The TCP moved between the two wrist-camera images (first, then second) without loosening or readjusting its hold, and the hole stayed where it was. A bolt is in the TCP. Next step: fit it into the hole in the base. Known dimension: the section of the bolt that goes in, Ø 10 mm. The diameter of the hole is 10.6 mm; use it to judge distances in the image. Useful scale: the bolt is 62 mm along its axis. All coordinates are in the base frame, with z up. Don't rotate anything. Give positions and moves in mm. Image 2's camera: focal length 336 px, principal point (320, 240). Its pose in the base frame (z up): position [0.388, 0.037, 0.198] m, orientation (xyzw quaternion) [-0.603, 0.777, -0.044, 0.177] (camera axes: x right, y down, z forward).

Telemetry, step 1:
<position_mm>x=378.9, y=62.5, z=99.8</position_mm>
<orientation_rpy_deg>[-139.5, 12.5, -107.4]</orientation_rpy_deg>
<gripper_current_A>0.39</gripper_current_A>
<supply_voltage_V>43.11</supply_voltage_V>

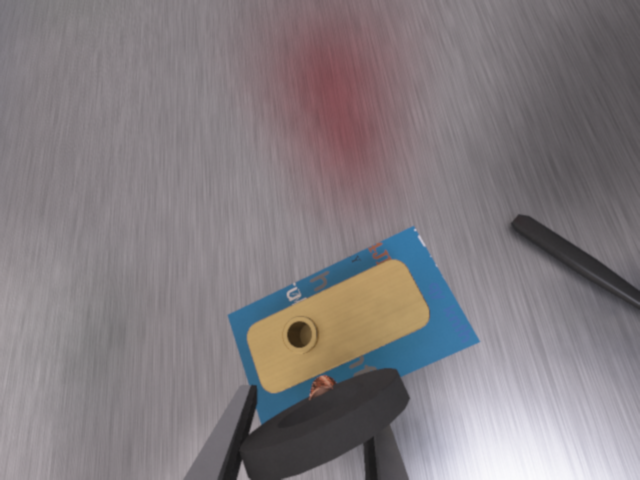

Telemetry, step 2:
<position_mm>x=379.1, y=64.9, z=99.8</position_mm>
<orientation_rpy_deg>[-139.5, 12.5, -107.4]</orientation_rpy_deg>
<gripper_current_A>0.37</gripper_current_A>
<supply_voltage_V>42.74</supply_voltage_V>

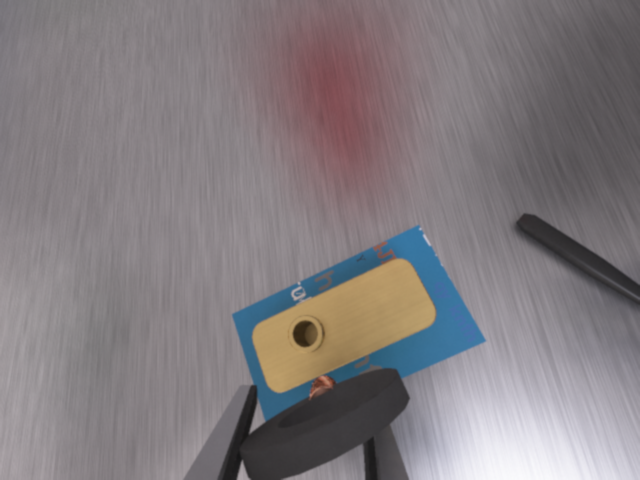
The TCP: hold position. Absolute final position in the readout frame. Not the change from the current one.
x=379.1, y=64.9, z=99.8

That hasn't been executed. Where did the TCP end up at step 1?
x=378.9, y=62.5, z=99.8
